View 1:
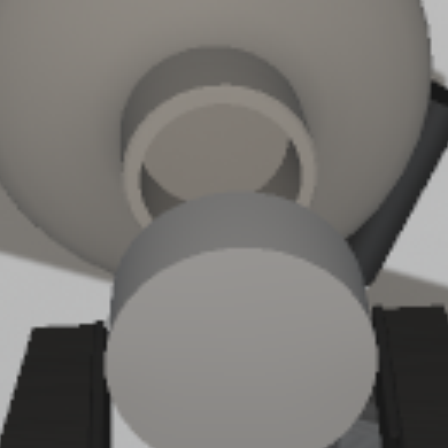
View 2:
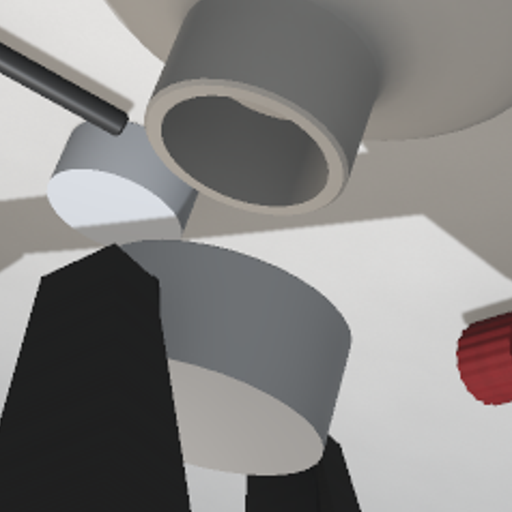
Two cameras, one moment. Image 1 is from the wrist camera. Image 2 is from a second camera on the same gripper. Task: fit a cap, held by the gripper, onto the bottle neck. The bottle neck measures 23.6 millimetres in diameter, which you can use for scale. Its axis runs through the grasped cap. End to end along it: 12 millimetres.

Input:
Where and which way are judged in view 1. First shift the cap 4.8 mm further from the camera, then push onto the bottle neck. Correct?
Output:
No. That move goes the wrong way. Tilt the cap's rear end 4 degrees to the right, pivoting on its leading end. Move the cap 4.8 mm nearer to the camera. Then push it straight on.
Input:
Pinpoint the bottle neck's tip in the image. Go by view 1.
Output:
[221, 179]
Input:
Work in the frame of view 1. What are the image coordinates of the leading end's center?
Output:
[238, 303]
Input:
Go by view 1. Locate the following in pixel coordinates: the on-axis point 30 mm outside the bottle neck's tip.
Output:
[244, 309]
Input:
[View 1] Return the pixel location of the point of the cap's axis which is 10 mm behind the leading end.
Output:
[241, 354]
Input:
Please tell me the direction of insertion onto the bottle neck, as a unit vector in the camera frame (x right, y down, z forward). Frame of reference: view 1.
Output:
[-0.13, -0.51, 0.85]
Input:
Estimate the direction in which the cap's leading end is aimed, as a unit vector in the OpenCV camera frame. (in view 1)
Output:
[-0.07, -0.52, 0.85]
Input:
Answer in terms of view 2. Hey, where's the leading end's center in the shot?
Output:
[221, 309]
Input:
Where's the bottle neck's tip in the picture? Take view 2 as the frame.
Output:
[244, 153]
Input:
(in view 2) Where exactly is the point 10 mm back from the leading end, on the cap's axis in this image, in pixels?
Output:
[194, 397]
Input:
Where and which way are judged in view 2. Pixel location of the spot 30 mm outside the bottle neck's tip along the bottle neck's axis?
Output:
[155, 387]
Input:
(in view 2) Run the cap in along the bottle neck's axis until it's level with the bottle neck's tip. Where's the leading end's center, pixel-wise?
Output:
[280, 149]
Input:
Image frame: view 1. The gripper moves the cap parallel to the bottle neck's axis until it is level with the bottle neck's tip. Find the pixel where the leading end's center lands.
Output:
[223, 215]
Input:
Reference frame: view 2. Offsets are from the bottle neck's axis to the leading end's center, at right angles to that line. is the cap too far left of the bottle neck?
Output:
no
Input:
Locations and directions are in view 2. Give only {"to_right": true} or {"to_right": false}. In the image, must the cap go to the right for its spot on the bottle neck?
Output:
{"to_right": false}
